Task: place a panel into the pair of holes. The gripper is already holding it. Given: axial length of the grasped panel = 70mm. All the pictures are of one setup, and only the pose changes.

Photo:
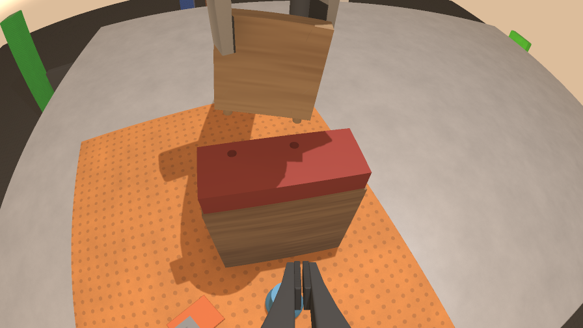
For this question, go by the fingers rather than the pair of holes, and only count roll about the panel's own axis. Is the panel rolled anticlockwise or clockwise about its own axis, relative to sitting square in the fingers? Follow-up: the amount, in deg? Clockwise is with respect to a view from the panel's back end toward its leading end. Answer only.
clockwise, 29°
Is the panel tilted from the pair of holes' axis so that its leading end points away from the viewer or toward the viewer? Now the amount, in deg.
toward, 1°
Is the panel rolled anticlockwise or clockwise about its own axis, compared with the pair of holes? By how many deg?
clockwise, 14°
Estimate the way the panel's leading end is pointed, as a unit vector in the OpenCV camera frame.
[-0.16, 0.65, 0.75]
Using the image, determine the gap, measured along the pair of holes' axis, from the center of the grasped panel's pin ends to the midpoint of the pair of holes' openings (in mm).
28.3 mm

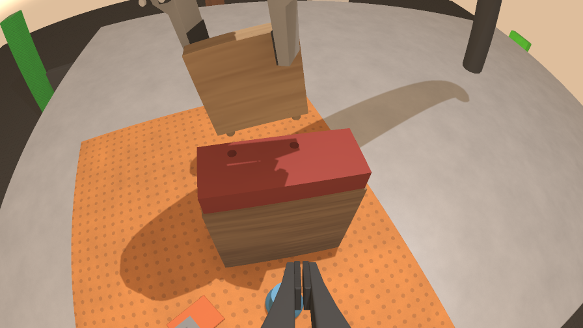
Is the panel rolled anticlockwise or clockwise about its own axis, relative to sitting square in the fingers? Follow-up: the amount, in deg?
anticlockwise, 30°
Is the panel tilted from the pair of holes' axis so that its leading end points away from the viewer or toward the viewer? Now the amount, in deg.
away, 2°
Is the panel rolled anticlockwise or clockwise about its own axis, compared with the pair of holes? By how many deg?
clockwise, 1°
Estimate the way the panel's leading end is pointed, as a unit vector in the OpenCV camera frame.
[0.12, 0.59, 0.80]
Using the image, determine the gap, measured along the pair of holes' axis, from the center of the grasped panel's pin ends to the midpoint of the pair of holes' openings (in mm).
20.2 mm

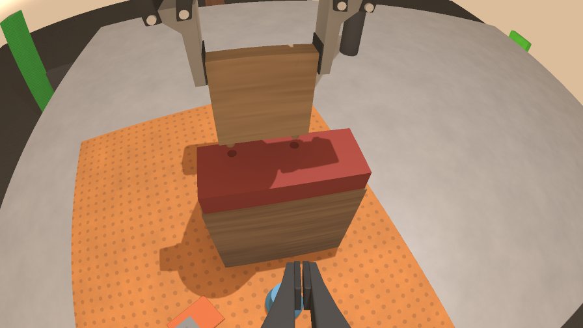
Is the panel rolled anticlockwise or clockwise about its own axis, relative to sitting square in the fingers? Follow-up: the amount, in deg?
0°
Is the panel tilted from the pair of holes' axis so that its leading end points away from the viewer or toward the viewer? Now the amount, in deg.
0°
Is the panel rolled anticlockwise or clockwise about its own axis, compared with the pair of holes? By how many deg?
0°
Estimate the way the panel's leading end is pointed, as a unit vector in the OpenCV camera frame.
[-0.06, 0.63, 0.77]
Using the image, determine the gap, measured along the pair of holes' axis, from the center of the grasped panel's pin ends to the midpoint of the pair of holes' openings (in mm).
8.9 mm

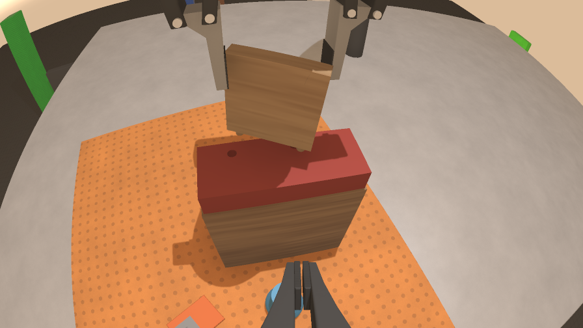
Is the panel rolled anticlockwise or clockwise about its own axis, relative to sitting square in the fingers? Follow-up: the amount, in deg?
clockwise, 26°
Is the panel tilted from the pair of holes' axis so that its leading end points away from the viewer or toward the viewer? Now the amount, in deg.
away, 2°
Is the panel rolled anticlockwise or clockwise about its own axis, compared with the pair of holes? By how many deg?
clockwise, 26°
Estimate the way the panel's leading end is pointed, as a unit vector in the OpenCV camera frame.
[-0.12, 0.60, 0.79]
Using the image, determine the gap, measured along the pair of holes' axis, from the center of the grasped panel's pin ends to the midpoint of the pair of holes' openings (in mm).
4.2 mm

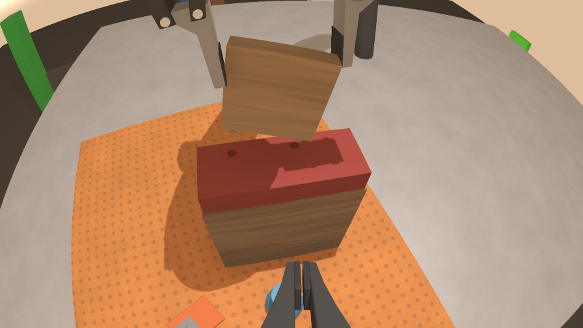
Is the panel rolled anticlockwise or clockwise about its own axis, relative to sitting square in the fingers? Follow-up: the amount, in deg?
clockwise, 14°
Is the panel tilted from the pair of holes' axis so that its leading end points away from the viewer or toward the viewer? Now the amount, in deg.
away, 4°
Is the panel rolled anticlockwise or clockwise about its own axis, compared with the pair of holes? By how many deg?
clockwise, 13°
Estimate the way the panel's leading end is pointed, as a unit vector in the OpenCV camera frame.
[-0.21, 0.58, 0.79]
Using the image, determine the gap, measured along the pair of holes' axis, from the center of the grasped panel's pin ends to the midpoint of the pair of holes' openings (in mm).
12.6 mm

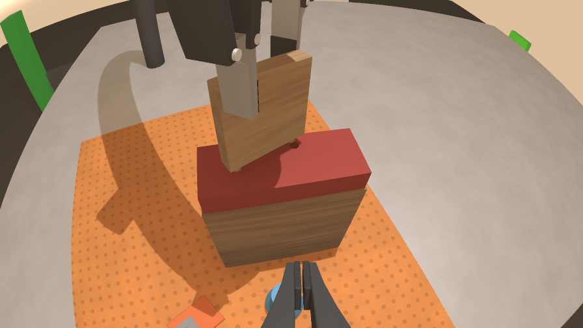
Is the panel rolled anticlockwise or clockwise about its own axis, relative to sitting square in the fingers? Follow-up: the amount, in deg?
clockwise, 30°
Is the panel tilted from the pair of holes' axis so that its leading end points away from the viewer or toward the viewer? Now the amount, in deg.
toward, 1°
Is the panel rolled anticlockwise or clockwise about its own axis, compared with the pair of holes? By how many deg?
anticlockwise, 26°
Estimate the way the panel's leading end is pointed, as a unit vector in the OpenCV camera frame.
[-0.05, 0.65, 0.76]
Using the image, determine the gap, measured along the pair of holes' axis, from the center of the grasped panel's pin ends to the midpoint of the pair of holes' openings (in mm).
2.2 mm

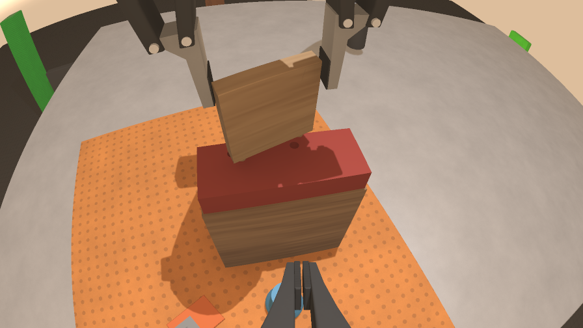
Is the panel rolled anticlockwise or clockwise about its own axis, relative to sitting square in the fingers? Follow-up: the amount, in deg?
anticlockwise, 16°
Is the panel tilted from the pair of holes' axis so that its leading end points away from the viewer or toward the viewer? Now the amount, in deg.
away, 8°
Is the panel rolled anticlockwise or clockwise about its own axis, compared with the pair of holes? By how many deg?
anticlockwise, 16°
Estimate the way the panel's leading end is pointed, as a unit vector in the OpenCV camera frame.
[-0.04, 0.53, 0.85]
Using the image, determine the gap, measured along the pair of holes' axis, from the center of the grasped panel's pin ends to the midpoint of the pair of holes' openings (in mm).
2.3 mm

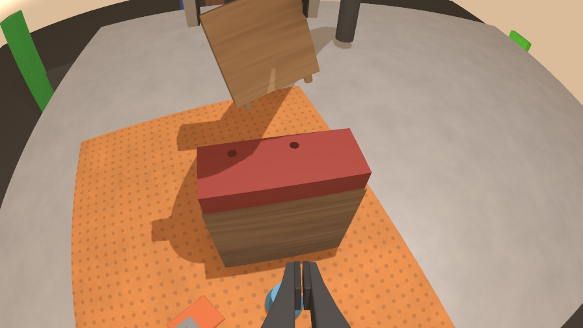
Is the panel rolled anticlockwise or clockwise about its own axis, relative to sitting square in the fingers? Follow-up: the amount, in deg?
anticlockwise, 11°
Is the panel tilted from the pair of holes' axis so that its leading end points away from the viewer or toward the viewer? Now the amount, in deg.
toward, 11°
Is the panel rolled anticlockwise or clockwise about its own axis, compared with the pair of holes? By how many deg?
anticlockwise, 13°
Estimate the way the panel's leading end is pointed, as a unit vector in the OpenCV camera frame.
[0.26, 0.73, 0.63]
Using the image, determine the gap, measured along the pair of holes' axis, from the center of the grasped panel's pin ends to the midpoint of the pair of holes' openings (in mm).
35.3 mm
